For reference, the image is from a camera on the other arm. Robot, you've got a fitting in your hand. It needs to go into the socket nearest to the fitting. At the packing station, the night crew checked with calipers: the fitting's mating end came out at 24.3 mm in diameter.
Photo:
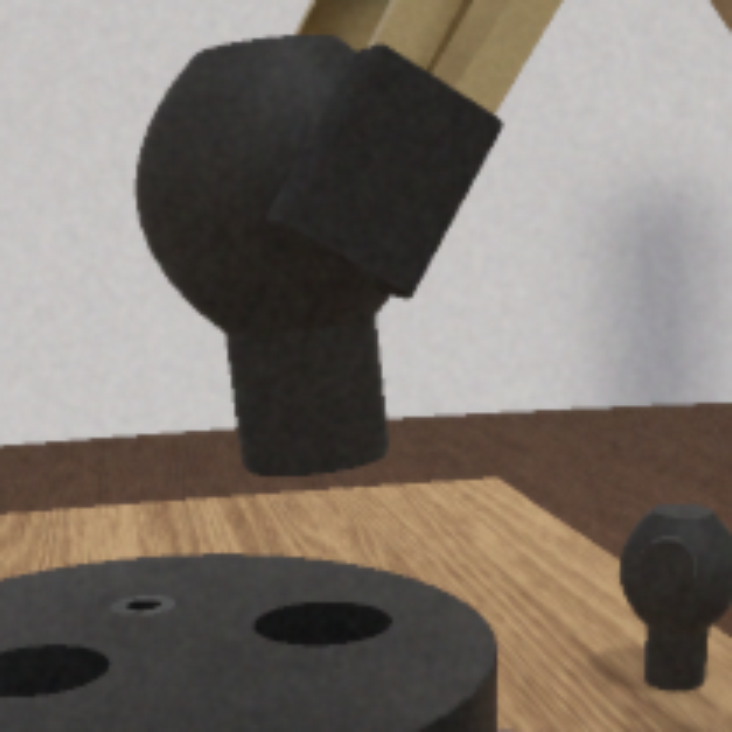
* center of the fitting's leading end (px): [316, 459]
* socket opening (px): [322, 622]
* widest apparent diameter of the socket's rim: 139 px
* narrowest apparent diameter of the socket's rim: 44 px
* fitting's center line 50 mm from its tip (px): [279, 152]
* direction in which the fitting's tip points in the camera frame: [0.12, 0.95, 0.29]
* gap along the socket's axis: 31 mm
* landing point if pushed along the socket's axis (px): [322, 639]
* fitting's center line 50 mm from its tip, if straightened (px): [304, 151]
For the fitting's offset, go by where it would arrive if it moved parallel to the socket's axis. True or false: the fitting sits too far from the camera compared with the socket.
False
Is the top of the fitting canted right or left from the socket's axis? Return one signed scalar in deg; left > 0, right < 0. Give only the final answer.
4.5
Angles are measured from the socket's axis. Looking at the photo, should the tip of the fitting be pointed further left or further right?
It should be pointed further left.
